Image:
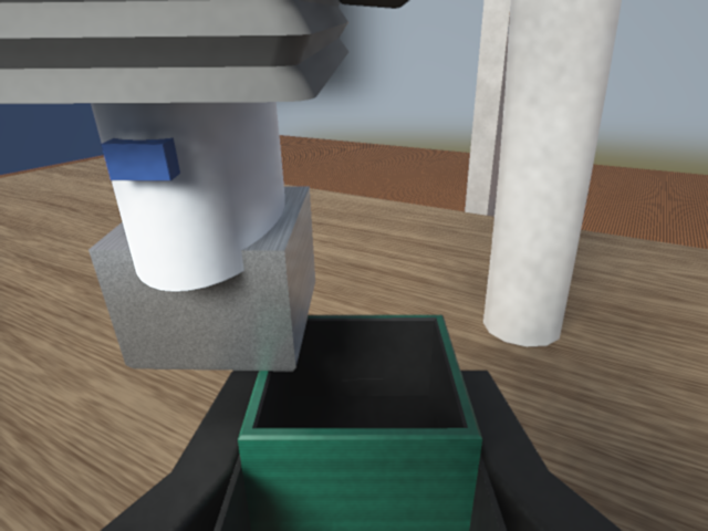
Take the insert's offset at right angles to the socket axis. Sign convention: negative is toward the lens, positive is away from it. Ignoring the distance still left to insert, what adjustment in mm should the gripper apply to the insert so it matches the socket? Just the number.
-14.2
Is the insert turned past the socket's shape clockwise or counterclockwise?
clockwise
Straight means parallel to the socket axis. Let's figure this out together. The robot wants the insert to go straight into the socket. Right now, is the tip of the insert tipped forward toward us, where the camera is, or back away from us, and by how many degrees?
Back away from us, 3 degrees.
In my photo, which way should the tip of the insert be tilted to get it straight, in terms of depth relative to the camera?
Toward the camera
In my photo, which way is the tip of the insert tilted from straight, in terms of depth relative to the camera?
Away from the camera
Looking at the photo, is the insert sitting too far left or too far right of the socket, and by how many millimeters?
Too far left, 20.4 mm
